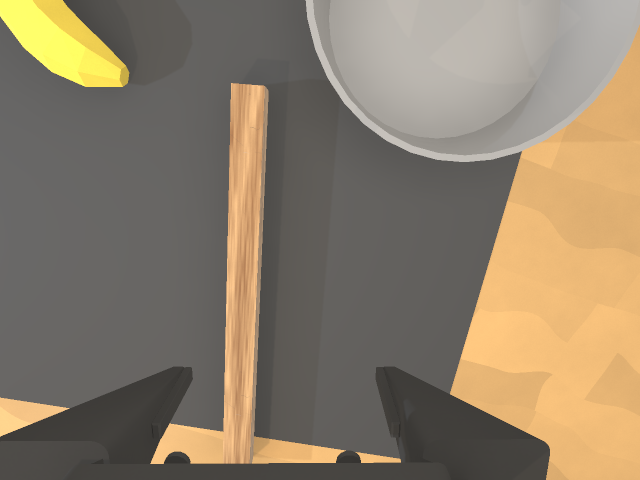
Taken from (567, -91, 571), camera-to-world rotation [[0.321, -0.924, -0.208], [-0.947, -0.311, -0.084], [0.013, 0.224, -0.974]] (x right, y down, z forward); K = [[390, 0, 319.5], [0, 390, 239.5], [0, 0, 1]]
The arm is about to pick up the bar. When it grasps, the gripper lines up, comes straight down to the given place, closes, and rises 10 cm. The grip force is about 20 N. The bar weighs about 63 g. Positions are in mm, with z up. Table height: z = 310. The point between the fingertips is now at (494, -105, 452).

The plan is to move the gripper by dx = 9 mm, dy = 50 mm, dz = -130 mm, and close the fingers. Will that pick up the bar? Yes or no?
Yes
